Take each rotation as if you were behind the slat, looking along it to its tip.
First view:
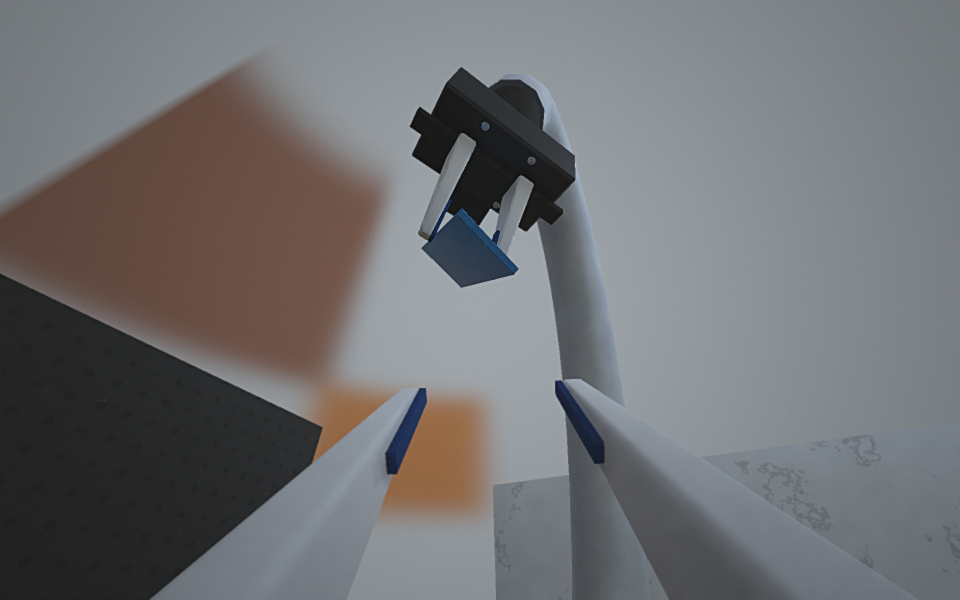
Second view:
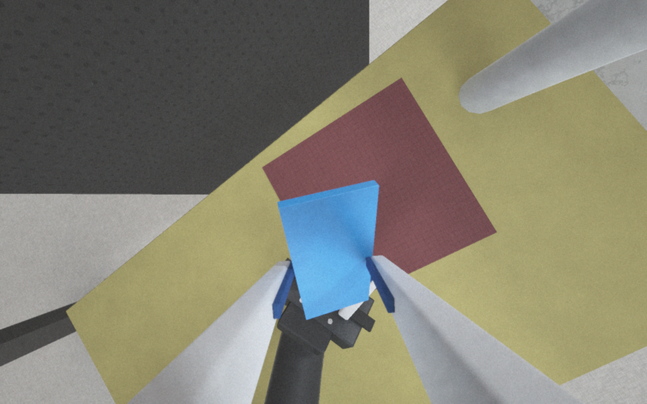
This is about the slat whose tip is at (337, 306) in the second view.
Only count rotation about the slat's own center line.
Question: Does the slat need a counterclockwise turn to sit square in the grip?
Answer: no
